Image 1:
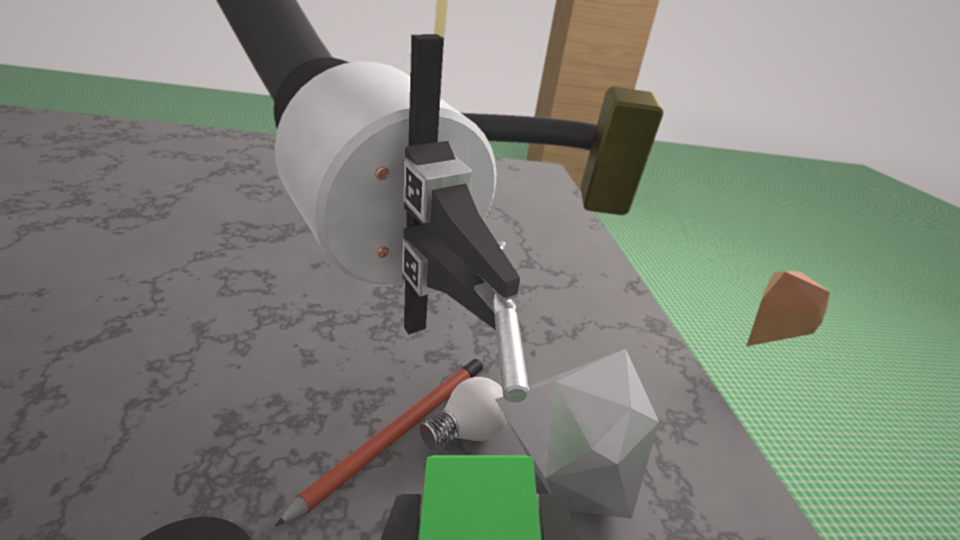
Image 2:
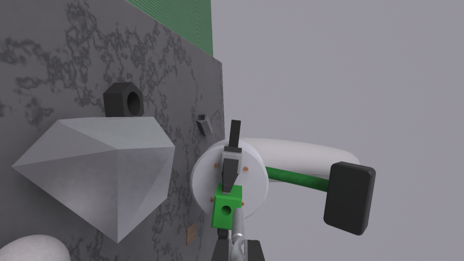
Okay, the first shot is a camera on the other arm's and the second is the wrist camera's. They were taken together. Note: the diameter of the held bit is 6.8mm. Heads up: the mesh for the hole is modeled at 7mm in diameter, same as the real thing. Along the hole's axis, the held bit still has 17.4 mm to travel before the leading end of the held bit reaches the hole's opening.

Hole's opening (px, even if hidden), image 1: [489, 476]
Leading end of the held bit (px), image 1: [516, 395]
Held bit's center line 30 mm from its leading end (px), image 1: [505, 315]
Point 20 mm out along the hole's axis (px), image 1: [488, 407]
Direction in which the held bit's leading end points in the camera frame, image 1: [0.05, 0.61, -0.79]
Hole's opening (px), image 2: [226, 210]
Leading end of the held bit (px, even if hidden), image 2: [238, 212]
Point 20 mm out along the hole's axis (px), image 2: [223, 223]
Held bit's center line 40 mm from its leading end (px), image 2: [237, 253]
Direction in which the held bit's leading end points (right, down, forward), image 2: [0.03, -0.12, 0.99]
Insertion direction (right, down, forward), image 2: [0.04, -0.07, 1.00]
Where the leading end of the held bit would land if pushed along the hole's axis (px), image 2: [238, 202]
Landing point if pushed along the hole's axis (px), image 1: [520, 457]
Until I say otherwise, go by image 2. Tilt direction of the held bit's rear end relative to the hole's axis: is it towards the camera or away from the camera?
Away
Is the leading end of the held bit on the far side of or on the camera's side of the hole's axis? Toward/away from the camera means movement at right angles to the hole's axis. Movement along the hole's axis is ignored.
Camera's side
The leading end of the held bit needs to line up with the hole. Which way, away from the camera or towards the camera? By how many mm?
Away, 6.9 mm
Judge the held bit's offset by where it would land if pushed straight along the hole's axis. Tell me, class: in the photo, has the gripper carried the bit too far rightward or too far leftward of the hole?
It has carried it too far rightward.
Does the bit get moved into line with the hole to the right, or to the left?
left
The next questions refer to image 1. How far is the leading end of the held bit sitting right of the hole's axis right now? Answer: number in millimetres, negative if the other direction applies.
7.3
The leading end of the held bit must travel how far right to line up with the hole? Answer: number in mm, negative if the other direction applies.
-7.3
